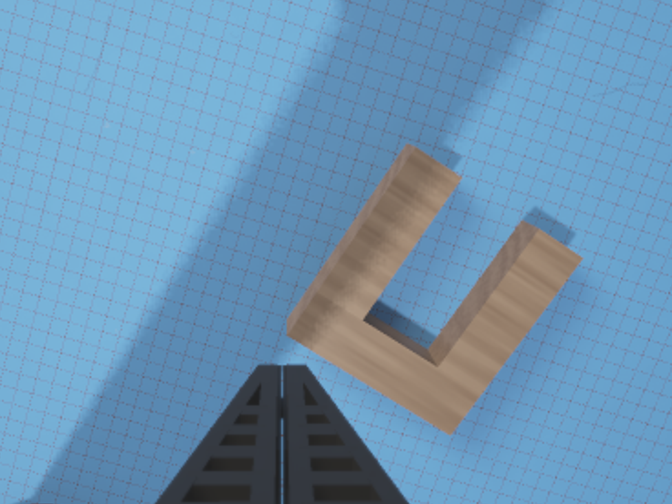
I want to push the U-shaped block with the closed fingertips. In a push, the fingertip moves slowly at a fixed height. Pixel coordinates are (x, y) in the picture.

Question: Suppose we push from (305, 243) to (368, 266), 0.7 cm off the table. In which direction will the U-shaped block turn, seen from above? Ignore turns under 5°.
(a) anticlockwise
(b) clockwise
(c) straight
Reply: c
